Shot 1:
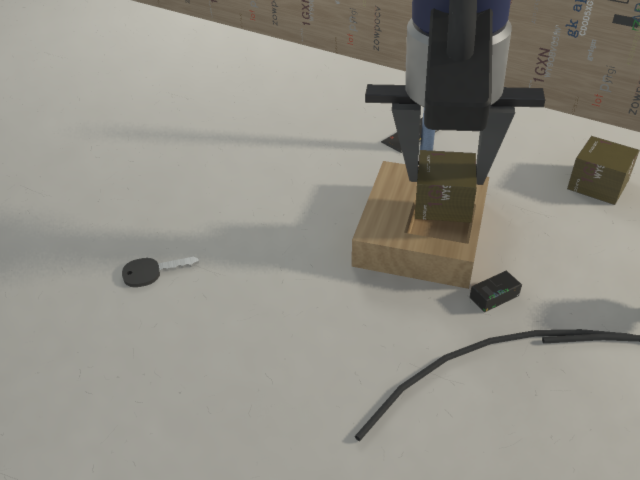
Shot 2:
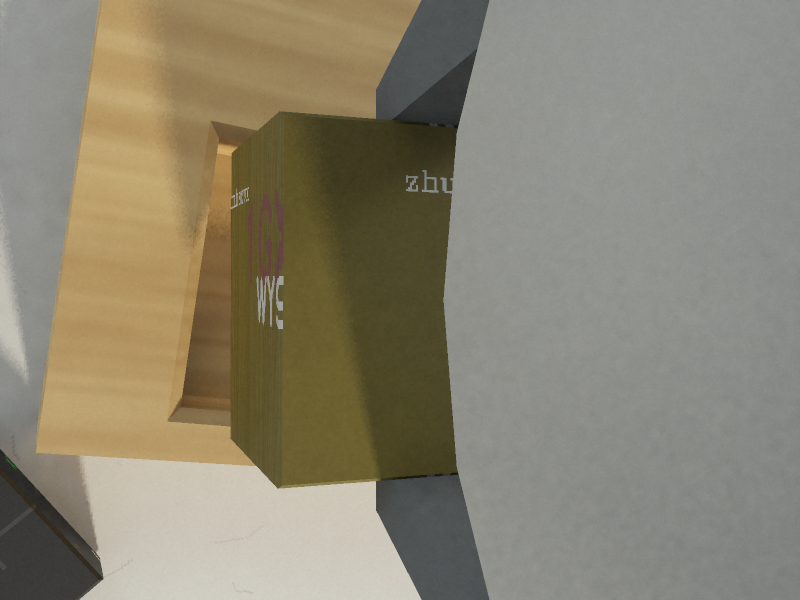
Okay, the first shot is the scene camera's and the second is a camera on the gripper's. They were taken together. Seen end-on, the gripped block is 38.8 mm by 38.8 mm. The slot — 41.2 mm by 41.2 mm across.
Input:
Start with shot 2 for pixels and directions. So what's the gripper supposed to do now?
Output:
Tilt the gripped block's rear end 2° away from the viewer, pivoting on its leading end. Roll it 8° clockwise, as seen from its rear end. Then guide it straight in.
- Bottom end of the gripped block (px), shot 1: [443, 202]
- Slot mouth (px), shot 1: [440, 218]
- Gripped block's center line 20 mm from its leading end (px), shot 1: [445, 180]
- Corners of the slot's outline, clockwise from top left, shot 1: [417, 196], [473, 205], [466, 241], [407, 231]
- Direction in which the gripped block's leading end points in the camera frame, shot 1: [0.05, 0.72, 0.69]
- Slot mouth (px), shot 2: [332, 291]
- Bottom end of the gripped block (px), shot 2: [365, 296]
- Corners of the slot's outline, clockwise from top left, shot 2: [221, 136], [464, 187], [431, 430], [182, 409]
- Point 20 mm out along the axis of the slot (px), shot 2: [377, 295]
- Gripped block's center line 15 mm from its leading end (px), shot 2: [402, 298]
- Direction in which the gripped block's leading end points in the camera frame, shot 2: [-0.35, -0.02, 0.94]
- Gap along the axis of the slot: 13.6 mm
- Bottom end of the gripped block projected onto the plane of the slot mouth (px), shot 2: [336, 293]
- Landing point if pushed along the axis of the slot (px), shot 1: [441, 217]
